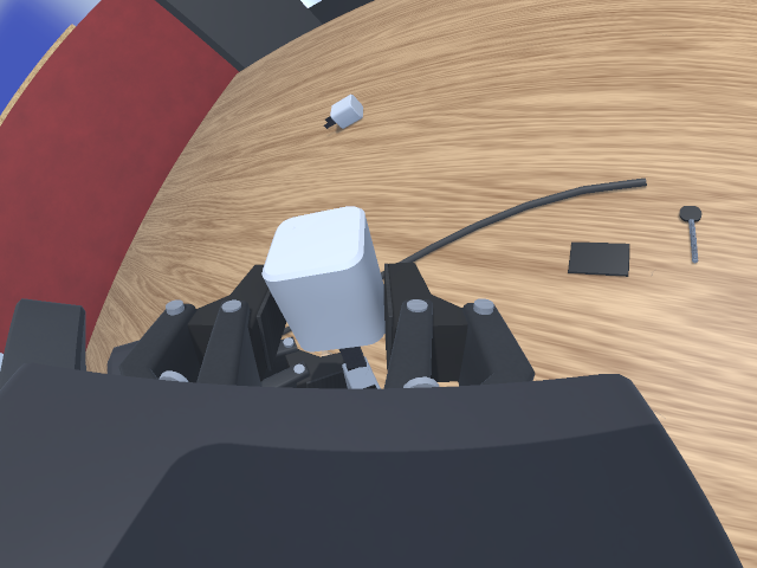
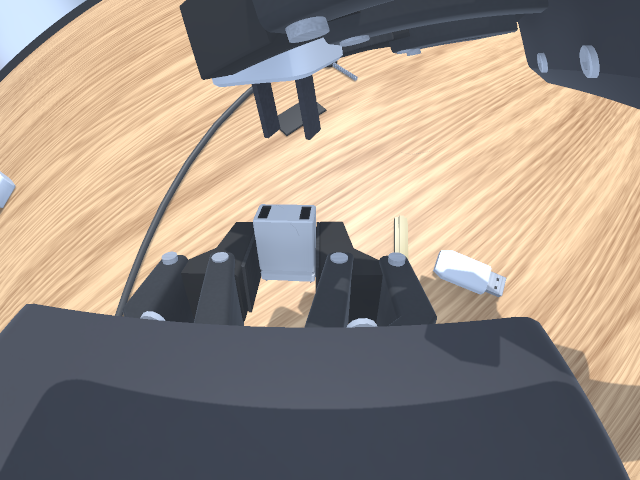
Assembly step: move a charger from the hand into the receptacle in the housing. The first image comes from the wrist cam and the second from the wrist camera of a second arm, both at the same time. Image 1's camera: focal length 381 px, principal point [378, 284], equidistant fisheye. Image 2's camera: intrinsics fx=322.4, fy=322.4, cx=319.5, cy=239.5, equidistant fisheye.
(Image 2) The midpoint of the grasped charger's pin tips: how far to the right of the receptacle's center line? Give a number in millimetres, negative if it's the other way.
3.5
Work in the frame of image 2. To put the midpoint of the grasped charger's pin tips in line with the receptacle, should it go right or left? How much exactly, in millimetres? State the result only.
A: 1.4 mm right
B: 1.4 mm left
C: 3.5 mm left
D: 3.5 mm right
C
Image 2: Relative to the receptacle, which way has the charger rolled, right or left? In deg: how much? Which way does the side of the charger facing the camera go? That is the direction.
left, 21.2°
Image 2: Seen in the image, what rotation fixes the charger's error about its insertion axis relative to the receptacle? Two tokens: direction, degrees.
anticlockwise 21.2
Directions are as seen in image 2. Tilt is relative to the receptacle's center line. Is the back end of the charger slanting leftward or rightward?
It slants leftward.
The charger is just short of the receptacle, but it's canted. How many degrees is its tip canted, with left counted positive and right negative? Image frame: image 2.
-8.2°
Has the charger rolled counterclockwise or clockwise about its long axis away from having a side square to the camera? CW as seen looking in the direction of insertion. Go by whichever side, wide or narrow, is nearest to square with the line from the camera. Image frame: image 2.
clockwise
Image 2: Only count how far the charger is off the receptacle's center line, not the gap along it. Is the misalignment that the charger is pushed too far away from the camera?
No
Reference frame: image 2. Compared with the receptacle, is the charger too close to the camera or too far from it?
Too close
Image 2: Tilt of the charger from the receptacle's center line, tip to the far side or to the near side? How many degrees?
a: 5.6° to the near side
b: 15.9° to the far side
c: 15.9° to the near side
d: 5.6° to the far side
d
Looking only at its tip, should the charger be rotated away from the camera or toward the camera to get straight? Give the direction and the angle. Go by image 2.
Toward the camera, 5.6°
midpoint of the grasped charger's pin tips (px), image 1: [358, 351]
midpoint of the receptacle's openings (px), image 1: [361, 377]
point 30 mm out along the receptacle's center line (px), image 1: [354, 333]
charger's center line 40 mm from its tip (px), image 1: [322, 261]
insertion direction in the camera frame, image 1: [0.04, 0.68, 0.73]
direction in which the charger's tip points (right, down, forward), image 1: [0.20, 0.72, 0.67]
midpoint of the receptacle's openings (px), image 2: [284, 212]
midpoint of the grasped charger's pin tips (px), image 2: [292, 134]
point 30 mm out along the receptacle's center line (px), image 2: [278, 116]
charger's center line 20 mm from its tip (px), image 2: [278, 63]
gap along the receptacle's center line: 24.9 mm
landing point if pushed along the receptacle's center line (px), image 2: [296, 213]
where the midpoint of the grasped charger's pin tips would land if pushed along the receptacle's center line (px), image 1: [363, 385]
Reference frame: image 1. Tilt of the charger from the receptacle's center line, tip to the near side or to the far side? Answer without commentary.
near side
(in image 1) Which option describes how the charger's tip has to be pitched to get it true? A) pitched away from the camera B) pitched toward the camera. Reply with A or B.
A
